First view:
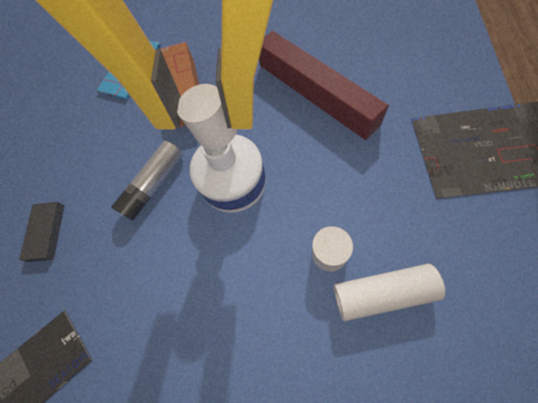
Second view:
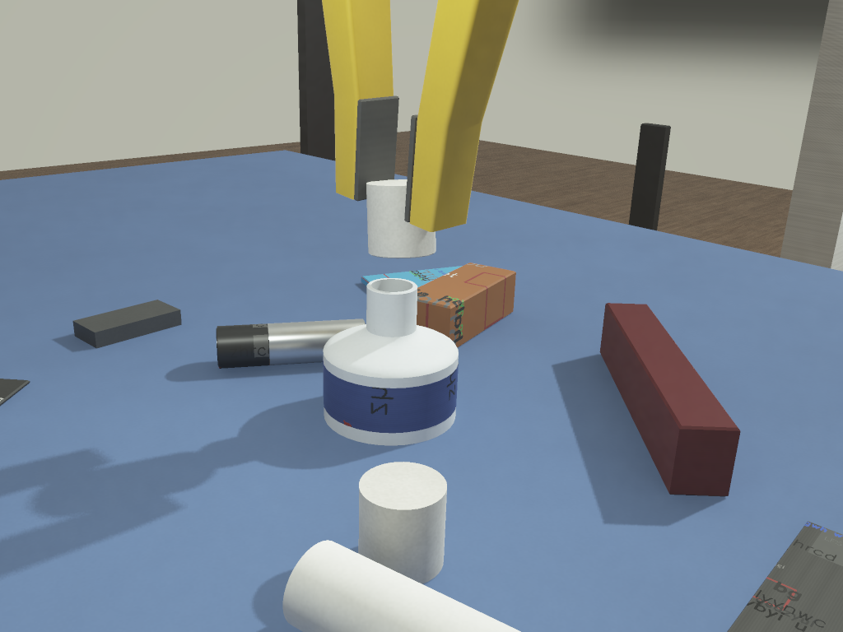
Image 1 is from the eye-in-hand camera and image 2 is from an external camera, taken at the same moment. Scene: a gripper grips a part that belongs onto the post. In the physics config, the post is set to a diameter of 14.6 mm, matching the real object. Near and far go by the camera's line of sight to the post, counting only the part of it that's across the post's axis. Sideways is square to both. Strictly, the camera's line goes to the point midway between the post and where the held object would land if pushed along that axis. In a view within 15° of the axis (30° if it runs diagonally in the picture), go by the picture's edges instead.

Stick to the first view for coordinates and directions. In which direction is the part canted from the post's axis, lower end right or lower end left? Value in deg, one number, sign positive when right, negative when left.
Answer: 4
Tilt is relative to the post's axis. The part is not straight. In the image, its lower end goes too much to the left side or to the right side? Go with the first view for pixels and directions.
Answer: right
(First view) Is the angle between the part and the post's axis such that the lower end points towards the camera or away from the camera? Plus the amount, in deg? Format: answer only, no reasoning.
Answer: 4° towards
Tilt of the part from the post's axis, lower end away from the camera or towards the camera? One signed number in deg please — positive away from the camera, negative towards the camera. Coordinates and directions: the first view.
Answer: -4
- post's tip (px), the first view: (215, 145)
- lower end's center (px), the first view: (216, 132)
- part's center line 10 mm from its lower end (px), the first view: (208, 117)
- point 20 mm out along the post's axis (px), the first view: (202, 120)
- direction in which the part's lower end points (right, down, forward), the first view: [0.20, 0.39, 0.90]
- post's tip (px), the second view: (392, 285)
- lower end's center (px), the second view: (402, 252)
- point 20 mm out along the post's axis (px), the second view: (393, 216)
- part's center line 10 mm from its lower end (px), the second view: (401, 216)
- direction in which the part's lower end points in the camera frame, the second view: [0.01, 0.97, 0.25]
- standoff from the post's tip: 10 mm
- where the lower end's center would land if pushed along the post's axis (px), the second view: (401, 288)
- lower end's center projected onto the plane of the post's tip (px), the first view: (222, 144)
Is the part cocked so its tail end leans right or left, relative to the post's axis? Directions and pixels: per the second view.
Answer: left
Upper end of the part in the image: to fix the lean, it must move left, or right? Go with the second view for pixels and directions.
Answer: right
